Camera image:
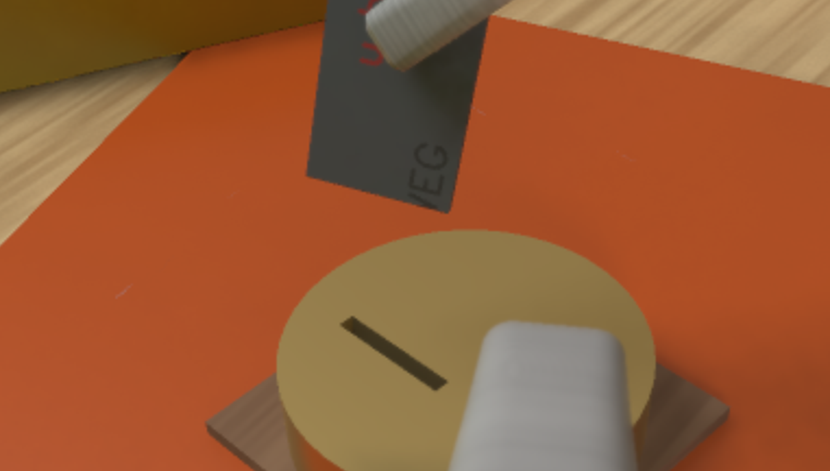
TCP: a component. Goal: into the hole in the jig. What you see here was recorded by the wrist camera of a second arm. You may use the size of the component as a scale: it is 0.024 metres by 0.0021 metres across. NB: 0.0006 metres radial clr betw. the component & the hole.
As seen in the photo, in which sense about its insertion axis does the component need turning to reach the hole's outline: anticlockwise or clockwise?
clockwise
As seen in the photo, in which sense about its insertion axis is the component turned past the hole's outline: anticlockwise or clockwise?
anticlockwise
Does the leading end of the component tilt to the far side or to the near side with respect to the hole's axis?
near side
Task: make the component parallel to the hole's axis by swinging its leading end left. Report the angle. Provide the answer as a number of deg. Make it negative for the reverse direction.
-13
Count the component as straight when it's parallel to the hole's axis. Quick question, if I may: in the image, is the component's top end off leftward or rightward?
It is off 13° rightward.
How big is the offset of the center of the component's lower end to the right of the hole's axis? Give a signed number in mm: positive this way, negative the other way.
-0.5
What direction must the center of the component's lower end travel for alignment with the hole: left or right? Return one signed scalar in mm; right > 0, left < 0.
+0.5
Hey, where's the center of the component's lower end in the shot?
(378, 193)
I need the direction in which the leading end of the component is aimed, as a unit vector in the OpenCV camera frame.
[-0.15, 0.78, 0.61]
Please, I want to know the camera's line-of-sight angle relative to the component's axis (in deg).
66°
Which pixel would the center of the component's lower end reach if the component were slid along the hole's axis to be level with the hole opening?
(390, 352)
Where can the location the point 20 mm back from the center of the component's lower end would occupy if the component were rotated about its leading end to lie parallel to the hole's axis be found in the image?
(369, 84)
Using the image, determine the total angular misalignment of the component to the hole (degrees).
19°
